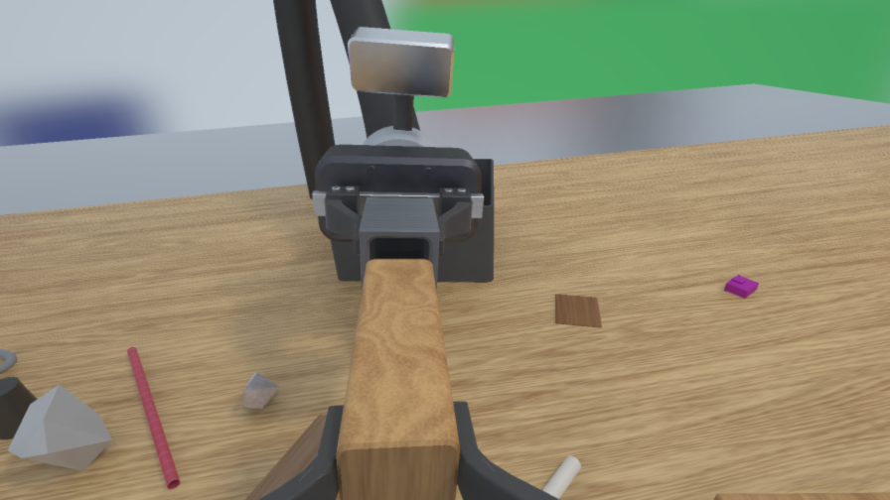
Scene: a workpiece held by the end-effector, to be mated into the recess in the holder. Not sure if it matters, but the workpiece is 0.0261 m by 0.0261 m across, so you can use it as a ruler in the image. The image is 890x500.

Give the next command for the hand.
Move the workpiece 3.6 mm away from the viewer. Then guide it straight in.

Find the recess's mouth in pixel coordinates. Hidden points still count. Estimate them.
(399, 266)

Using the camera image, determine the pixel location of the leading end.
(399, 287)

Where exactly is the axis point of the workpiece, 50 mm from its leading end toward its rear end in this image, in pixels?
(399, 372)

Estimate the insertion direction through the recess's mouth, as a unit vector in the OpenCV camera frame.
[-0.09, -0.43, 0.90]

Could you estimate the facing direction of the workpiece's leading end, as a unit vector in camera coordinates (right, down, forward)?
[-0.10, -0.43, 0.90]

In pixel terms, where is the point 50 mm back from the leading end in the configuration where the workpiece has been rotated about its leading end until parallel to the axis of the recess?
(399, 372)

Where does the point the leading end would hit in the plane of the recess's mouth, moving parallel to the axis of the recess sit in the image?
(399, 259)

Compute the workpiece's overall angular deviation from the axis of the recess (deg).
0 degrees
